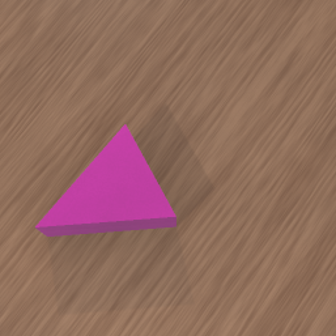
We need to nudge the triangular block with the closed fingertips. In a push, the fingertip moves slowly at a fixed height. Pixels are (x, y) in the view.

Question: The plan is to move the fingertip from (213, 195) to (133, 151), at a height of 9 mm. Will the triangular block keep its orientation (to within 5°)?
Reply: No.
